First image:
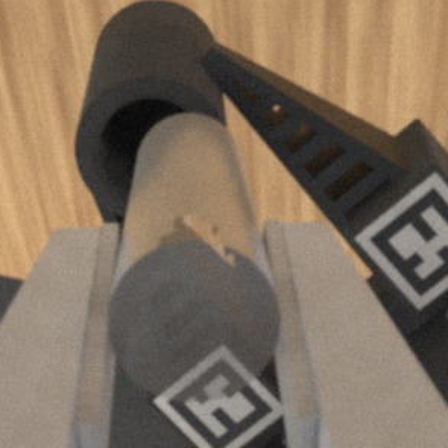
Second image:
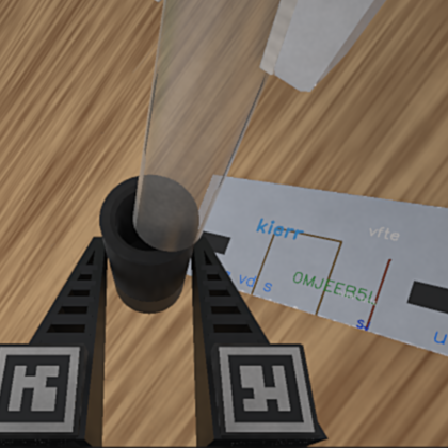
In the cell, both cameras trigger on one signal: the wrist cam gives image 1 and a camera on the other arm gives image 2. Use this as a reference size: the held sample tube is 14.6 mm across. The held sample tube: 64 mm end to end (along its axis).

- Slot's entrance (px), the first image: (152, 152)
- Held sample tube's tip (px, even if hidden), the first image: (189, 164)
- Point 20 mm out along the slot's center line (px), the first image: (149, 210)
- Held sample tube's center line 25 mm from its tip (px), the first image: (190, 208)
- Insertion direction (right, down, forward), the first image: [-0.05, -0.49, 0.87]
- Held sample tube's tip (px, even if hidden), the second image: (168, 222)
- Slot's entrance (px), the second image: (149, 217)
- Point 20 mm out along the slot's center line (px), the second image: (149, 165)
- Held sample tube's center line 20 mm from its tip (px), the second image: (186, 156)
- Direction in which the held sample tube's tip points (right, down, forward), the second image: [-0.11, 0.45, 0.88]
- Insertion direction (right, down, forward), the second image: [0.00, 0.34, 0.94]
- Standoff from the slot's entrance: 0.0045 m
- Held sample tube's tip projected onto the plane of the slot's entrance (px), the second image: (167, 232)
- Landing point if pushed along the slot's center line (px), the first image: (189, 152)
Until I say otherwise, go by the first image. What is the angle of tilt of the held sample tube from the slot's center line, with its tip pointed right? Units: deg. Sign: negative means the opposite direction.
+0.5
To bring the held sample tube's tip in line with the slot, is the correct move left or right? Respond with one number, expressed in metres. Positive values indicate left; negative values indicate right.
+0.0053
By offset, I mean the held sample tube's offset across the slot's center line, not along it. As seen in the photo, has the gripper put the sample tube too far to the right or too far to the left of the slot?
It has put it too far to the right.
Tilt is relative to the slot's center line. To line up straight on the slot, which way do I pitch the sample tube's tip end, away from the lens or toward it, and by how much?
Toward the lens, 9.7°
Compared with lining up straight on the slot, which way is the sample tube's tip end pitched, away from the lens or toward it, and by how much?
Away from the lens, 9.7°
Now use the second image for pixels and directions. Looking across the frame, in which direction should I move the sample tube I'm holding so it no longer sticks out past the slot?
To the left.
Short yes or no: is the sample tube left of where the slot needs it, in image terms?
No
